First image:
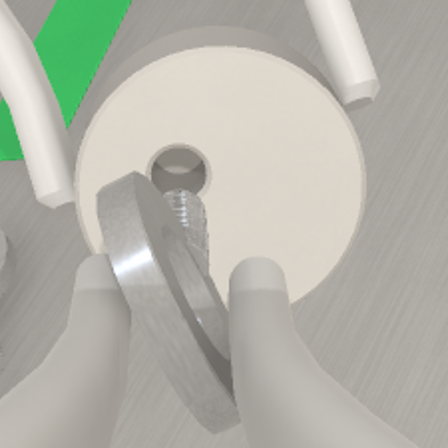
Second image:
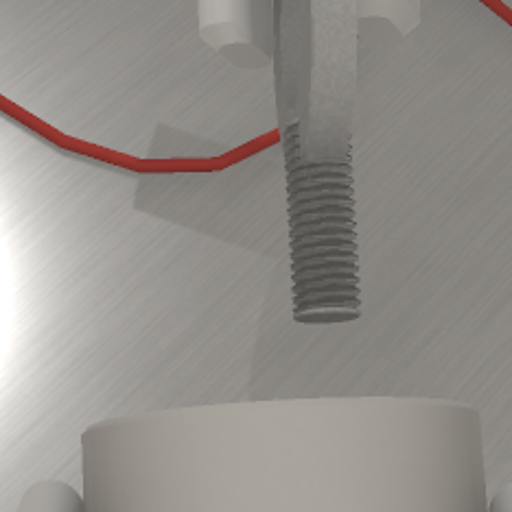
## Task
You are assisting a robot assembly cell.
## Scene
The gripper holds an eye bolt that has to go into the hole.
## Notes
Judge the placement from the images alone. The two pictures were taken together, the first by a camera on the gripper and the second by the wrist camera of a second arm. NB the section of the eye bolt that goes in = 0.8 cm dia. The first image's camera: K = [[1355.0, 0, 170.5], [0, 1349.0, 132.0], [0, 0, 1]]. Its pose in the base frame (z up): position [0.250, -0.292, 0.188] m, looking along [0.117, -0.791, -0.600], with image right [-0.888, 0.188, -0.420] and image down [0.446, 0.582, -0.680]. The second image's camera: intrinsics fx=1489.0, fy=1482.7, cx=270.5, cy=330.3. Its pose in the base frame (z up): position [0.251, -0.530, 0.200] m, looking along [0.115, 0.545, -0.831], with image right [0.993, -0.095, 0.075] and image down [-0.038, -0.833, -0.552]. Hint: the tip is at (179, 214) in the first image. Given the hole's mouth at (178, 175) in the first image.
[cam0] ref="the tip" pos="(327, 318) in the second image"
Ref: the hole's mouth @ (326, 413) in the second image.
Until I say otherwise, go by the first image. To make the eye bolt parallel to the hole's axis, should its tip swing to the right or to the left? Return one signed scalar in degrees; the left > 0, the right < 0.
0
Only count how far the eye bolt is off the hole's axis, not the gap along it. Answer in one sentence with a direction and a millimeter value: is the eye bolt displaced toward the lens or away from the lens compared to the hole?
It is displaced 3 mm away from the lens.
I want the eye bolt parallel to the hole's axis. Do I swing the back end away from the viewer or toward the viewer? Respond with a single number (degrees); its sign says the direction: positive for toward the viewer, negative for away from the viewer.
0
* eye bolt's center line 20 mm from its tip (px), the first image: (179, 262)
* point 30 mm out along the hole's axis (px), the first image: (179, 239)
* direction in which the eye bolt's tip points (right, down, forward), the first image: [0.01, -0.25, 0.97]
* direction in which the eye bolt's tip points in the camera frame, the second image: [0.05, 0.99, -0.15]
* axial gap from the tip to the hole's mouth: 0.011 m
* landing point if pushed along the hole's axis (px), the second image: (333, 415)
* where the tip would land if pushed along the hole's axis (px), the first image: (178, 192)
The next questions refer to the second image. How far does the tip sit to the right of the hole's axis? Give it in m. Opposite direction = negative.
+0.001
